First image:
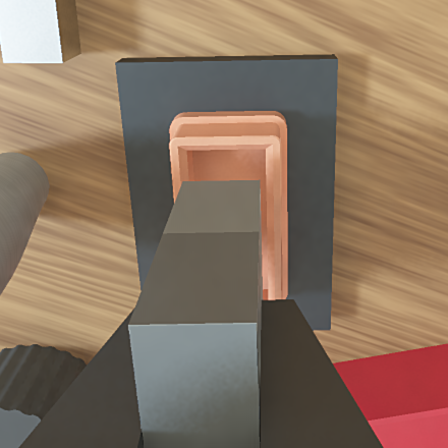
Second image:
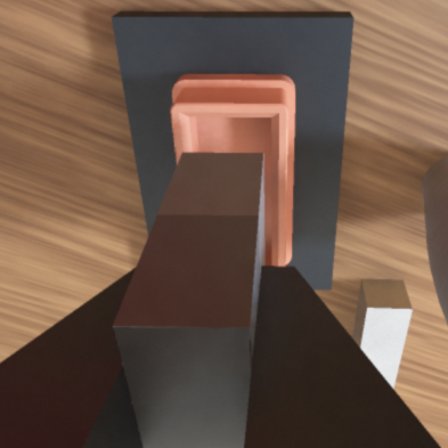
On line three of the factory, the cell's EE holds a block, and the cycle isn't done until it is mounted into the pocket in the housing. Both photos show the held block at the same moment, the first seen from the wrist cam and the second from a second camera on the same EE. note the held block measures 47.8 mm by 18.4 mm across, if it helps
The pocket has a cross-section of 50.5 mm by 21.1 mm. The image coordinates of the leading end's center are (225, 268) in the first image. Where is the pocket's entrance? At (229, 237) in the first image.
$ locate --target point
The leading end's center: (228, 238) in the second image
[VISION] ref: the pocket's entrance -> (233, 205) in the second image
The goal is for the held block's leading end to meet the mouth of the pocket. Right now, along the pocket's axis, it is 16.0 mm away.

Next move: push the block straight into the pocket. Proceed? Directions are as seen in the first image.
Yes. It's lined up and straight, so guide it straight in.
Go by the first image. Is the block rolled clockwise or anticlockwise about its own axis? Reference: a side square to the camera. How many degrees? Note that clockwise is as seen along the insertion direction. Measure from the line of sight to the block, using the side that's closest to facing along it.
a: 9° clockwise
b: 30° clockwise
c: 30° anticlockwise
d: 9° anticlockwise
d
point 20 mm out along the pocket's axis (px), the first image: (224, 276)
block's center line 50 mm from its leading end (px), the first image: (204, 431)
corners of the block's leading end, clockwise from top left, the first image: (182, 181), (260, 179), (264, 345), (195, 346)
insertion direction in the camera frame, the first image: [-0.01, -0.34, 0.94]
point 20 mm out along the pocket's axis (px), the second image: (226, 248)
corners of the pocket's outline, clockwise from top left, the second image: (187, 119), (271, 120), (271, 276), (203, 275)
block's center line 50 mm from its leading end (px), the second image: (199, 414)
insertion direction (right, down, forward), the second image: [0.02, -0.54, 0.84]
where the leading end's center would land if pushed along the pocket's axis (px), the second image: (233, 205)
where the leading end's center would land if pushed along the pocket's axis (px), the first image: (229, 237)
